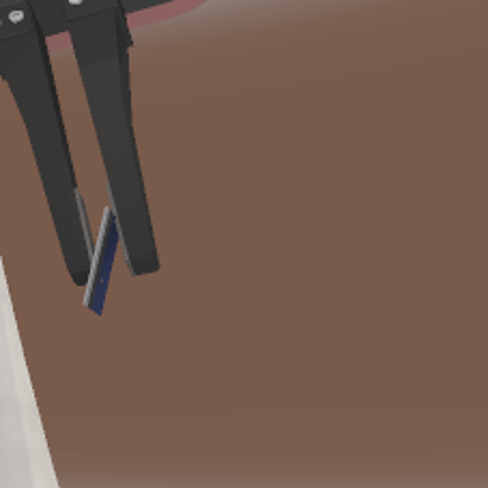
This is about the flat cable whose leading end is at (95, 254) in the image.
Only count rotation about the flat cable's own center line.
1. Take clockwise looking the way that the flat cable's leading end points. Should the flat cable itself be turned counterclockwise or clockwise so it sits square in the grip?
Clockwise
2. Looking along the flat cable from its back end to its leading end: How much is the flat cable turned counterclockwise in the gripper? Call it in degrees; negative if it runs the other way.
28
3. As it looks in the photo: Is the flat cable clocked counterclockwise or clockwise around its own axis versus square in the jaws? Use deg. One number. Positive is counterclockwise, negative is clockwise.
-28
